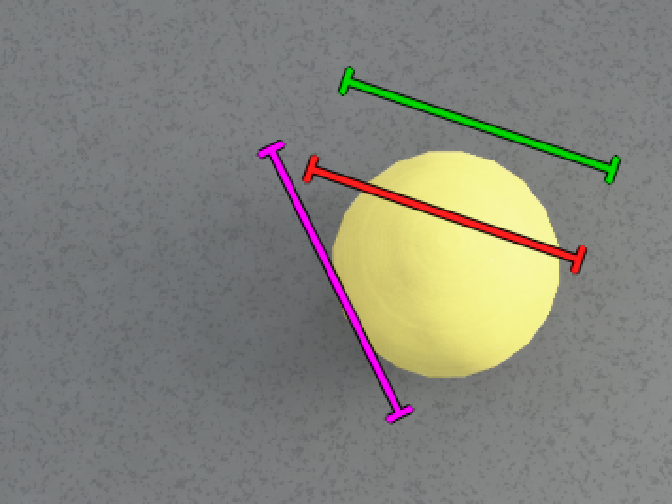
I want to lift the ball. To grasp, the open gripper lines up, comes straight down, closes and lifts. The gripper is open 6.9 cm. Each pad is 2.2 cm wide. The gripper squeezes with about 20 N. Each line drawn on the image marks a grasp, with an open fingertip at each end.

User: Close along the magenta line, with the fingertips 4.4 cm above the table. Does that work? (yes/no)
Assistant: no
